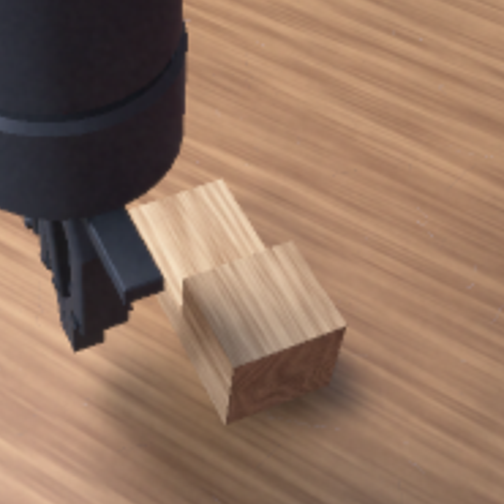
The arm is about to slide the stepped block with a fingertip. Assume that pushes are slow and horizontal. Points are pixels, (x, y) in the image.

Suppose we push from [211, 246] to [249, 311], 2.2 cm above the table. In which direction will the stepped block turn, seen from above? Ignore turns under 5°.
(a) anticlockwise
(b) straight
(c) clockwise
b
